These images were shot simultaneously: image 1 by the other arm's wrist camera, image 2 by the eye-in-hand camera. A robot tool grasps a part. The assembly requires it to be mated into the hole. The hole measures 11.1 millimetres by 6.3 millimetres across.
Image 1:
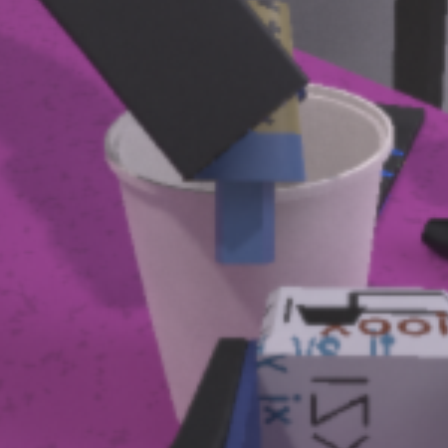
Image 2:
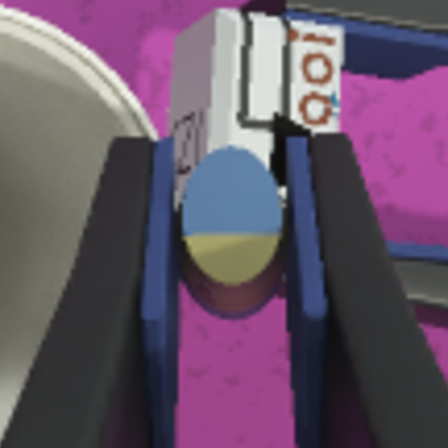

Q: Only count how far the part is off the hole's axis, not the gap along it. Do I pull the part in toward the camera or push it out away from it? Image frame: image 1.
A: Pull it in toward the camera, 10.6 mm.

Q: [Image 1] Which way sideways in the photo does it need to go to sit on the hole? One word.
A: right

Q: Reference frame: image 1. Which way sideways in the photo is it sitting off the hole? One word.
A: left

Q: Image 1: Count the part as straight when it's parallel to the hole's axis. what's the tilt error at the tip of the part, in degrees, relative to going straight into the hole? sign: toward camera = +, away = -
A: +21°
